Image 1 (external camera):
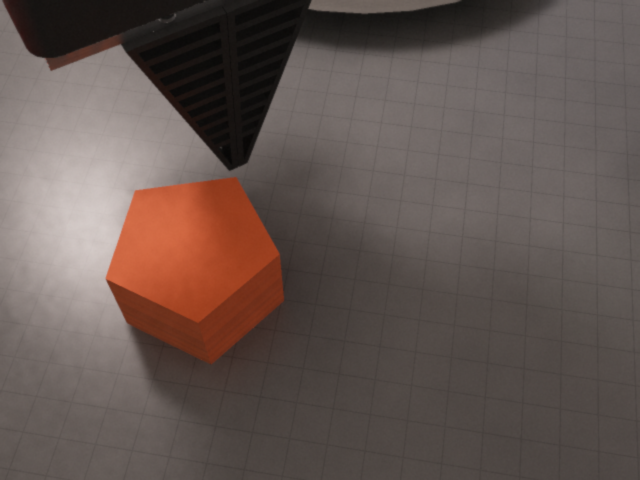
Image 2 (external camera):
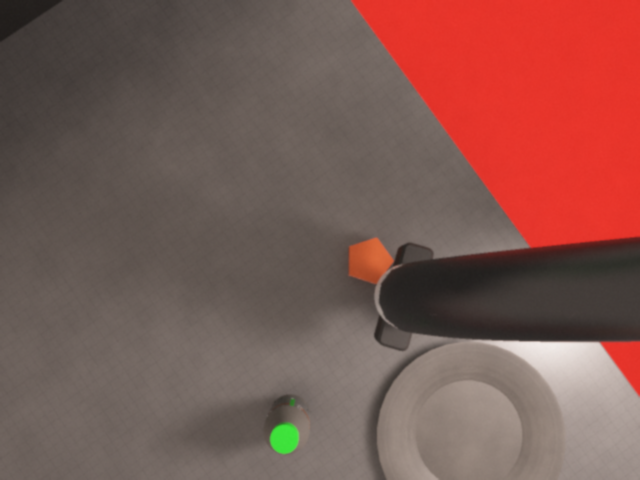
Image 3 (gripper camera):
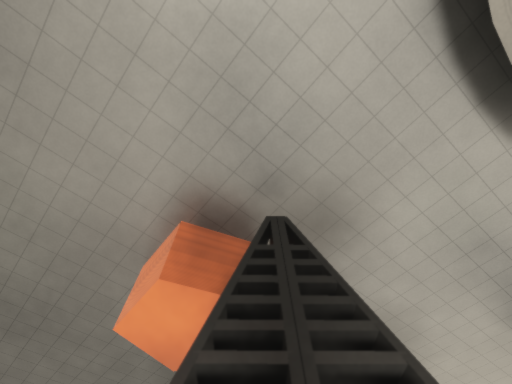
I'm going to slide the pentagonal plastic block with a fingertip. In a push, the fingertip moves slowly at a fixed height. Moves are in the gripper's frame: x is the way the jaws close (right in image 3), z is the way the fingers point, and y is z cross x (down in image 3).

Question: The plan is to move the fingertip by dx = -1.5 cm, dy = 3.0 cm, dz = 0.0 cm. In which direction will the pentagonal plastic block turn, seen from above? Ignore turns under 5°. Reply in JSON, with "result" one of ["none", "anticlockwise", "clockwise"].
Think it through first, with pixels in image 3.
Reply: The push goes from [275, 224] to [236, 279].
In image 3, it goes mostly down.
The center of mass is at [198, 296]. Projected to the push's height, it's at [199, 292].
The push's line passes right of the center of mass.
Pushing down, right of the center of mass, turns it clockwise.
Answer: {"result": "clockwise"}

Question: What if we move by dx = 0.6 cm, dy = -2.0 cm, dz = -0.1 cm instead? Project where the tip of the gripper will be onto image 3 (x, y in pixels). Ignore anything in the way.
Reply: [297, 179]

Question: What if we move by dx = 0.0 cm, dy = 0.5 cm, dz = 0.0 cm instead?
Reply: [275, 234]
